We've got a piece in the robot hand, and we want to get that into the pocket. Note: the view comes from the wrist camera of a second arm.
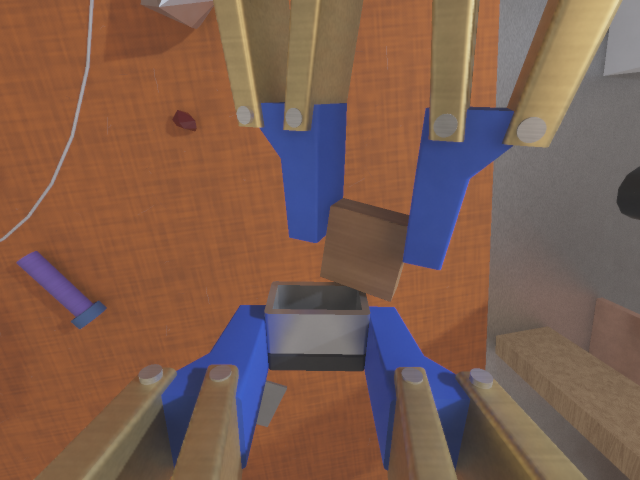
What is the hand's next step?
Swing the piece's rear end 6° left, pivoting on its leading end. Twist it 25° counterclockwise, as seen from its rear end. Shift the piece 13.1 mm left and 7.6 mm towards the camera. Then push it straight in.

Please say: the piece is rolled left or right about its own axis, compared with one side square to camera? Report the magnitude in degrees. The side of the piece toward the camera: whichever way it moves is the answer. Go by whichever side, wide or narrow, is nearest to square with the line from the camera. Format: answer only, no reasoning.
left, 12°
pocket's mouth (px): (317, 296)
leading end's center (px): (358, 281)
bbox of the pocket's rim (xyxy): [272, 284, 362, 310]
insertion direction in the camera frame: [-0.02, 0.90, 0.43]
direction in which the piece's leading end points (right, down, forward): [-0.13, 0.89, 0.43]
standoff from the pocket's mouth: 1.6 mm
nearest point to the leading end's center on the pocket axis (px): (317, 292)
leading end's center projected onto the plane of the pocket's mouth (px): (358, 285)
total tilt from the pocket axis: 6°
